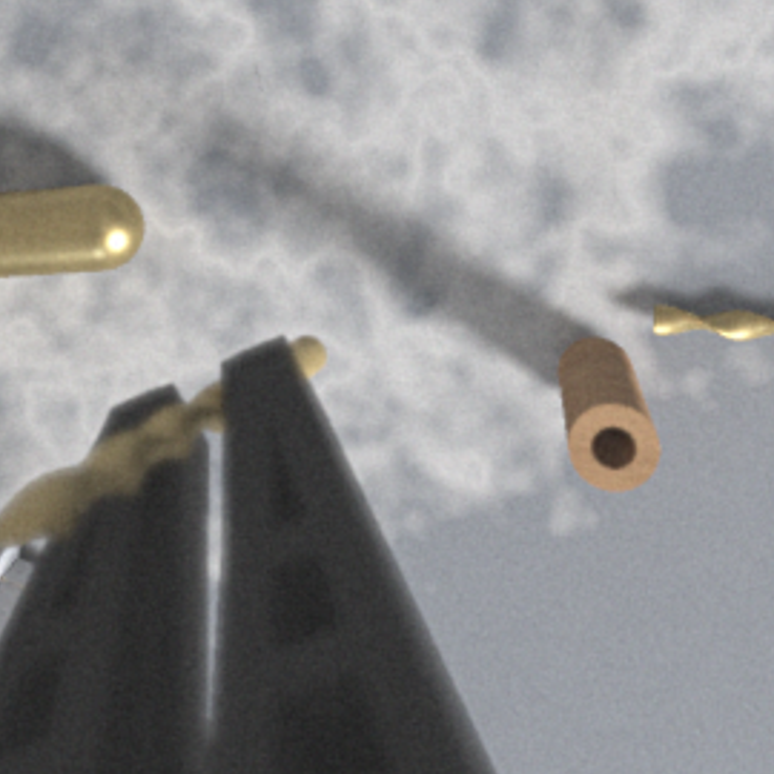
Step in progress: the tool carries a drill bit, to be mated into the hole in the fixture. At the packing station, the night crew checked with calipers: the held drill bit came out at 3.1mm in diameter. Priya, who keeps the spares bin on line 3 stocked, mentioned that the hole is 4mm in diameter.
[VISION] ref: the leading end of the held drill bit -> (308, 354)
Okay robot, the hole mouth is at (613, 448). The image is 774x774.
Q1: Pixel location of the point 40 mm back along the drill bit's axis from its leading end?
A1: (94, 482)
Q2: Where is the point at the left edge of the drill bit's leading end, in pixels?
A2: (290, 352)
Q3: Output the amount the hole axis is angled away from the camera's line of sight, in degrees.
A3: 18°
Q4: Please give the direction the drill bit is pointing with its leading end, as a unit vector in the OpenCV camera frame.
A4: [0.34, 0.02, 0.94]
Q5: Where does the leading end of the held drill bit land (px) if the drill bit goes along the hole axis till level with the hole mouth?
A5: (339, 303)
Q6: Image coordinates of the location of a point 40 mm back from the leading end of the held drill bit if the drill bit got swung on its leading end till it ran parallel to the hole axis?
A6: (190, 550)
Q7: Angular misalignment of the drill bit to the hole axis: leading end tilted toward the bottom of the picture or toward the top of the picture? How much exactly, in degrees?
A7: Down, 4°
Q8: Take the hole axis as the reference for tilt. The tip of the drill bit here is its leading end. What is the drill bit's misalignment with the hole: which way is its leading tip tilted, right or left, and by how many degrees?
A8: Right, 7 degrees
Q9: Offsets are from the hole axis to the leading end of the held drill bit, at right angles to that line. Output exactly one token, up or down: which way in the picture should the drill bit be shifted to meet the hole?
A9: down
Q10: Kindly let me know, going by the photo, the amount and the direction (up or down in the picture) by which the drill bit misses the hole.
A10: Up, 12.1 mm
